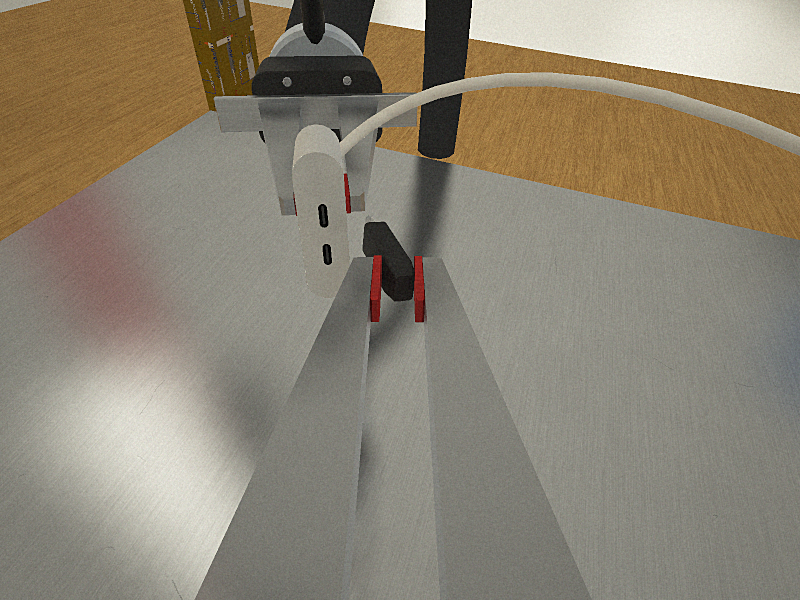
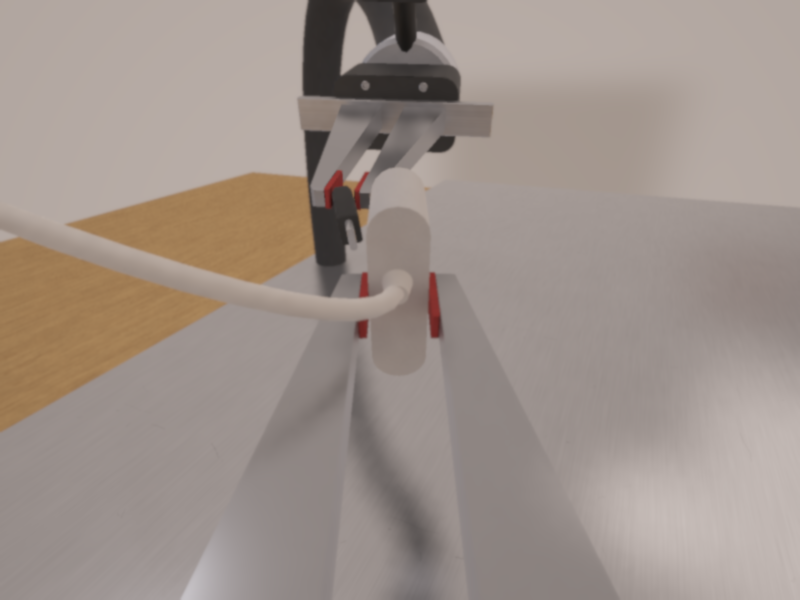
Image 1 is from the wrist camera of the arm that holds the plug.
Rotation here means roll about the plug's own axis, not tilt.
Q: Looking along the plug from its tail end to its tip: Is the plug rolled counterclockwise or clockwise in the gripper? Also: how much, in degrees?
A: clockwise, 7 degrees
